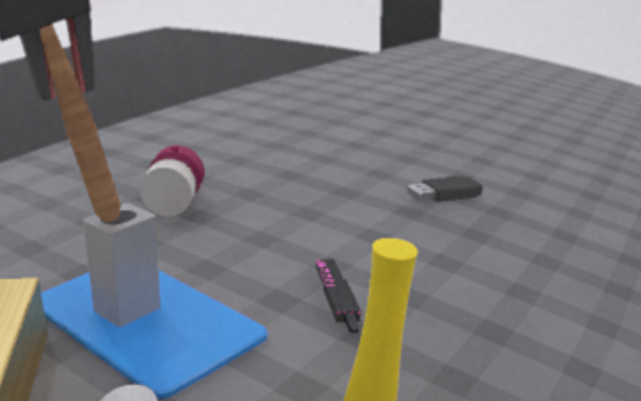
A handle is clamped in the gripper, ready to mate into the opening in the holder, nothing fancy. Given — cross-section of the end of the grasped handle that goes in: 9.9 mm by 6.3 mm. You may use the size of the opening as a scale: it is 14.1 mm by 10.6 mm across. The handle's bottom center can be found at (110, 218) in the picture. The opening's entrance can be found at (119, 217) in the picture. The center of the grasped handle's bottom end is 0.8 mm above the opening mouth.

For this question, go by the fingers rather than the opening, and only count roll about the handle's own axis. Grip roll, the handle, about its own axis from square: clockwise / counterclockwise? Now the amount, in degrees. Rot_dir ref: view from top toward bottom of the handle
Unclear from this view: somewhere between 31 deg clockwise and 0 deg. A closer look or another angle would help.

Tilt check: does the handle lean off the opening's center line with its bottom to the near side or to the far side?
Far side

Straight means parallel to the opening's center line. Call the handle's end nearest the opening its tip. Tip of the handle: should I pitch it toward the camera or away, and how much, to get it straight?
Toward, 7°

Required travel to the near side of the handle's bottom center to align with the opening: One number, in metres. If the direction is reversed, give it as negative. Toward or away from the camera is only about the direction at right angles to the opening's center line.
-0.0020

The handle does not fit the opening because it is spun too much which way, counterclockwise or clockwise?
clockwise

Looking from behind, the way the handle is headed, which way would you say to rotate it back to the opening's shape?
Counterclockwise.

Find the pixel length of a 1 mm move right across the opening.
2.7

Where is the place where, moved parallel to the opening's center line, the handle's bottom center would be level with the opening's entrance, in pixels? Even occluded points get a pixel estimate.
(111, 220)

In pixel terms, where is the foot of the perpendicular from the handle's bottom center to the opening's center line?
(118, 215)

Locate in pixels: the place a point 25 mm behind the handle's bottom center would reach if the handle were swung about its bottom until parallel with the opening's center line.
(104, 152)
